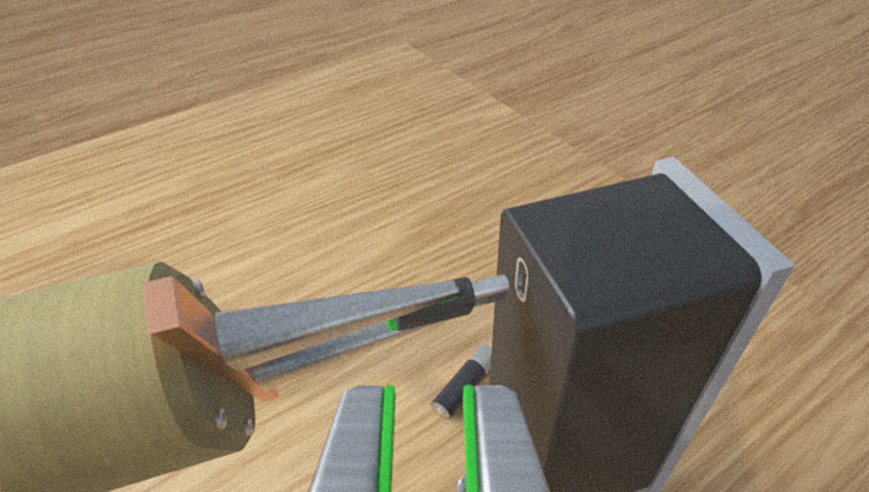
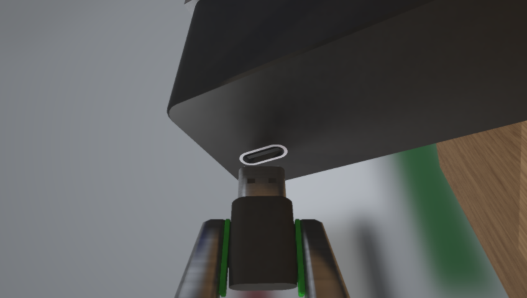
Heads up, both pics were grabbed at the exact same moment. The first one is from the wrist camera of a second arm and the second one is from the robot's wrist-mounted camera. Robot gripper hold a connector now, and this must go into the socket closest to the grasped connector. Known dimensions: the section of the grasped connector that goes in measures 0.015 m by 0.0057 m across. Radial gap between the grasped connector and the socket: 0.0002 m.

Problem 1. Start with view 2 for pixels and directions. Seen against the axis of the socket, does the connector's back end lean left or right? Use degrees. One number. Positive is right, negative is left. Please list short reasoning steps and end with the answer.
Tip at [261, 170]
30 mm back along its center line: [262, 266]
If it were straight, that would be at [261, 266]
The difference has a component of 1.3 px right
At about 3.75 px/mm, that's 1.3 / 3.75 = 0.3 mm
Its back end leans asin(0.3 / 30) = 1° that way, so its tip points left
Answer: 1
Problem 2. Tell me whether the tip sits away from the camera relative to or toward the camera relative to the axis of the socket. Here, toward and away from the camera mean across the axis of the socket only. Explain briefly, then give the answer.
View 2: tip at [261, 170], socket at [263, 155]
View 1: tip at [503, 287], socket at [521, 280]
Let g be the gap along the axis, d the offset away from view 2's camera, and s the offset to the right in view 2
s ≈ -0.5 mm
In view 2 it looks 5.0 mm out along the axis: 0.82 g + 0.58 d = 5.0
In view 1 it looks 0.8 mm across the axis (down is positive): -0.97 d + 0.23 s = 0.8
Solving: g = 6.8 mm, d = -0.9 mm
Answer: Toward
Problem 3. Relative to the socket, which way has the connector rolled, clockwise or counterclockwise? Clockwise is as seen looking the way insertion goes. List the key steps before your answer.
Across its tip, its midline runs from [239, 170] to [284, 170]
Matched to the socket, that would run from [242, 175] to [282, 164]
So it's rolled about 26° clockwise
Answer: Clockwise
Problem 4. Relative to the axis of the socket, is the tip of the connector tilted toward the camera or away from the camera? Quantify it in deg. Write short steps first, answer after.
If it were straight, the connector would be seen about 58° from end-on
It's seen about 59° from end-on
Its back end leans 59 - 58 = 1° away from the camera, so its tip points toward the camera
Answer: 1° toward
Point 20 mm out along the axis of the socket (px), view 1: [462, 295]
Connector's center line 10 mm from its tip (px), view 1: [473, 294]
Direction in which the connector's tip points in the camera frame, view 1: [0.96, -0.21, 0.18]
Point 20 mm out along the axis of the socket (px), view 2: [263, 209]
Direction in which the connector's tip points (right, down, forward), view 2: [-0.02, -0.81, 0.59]
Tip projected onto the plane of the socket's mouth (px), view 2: [261, 153]
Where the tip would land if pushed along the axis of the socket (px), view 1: [522, 282]
